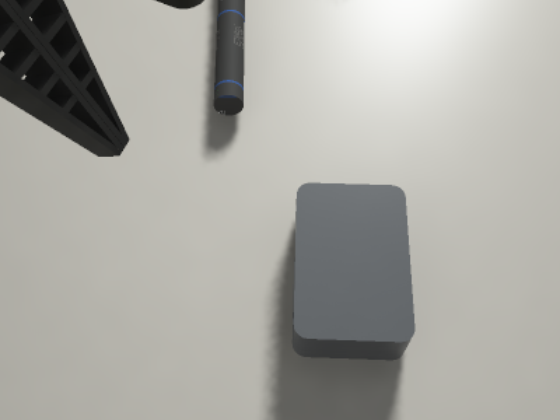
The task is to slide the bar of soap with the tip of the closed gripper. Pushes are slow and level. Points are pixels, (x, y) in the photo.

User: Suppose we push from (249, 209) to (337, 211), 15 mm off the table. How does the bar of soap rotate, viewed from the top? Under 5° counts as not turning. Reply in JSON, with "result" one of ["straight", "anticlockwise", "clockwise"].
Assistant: {"result": "clockwise"}
